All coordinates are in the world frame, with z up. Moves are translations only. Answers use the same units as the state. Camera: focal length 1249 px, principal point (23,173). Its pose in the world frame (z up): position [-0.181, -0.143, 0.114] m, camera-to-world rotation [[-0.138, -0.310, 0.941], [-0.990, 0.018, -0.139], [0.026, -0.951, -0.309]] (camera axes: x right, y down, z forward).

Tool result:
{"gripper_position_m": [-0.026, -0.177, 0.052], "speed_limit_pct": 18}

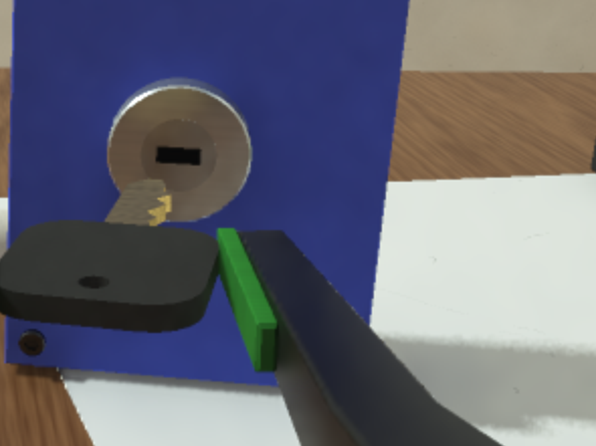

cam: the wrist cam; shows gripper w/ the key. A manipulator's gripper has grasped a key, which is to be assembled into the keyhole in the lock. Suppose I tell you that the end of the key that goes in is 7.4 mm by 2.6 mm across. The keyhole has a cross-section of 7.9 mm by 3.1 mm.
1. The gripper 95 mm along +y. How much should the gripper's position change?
[0.000, 0.095, 0.000]
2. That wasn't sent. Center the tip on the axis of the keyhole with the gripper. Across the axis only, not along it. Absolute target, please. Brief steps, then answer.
Now at [-0.026, -0.177, 0.052]
Move by [-0.001, -0.003, -0.003]
x: -0.026 - 0.001 = -0.027
y: -0.177 - 0.003 = -0.180
z: 0.052 - 0.003 = 0.049
=> [-0.027, -0.180, 0.049]
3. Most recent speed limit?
18%
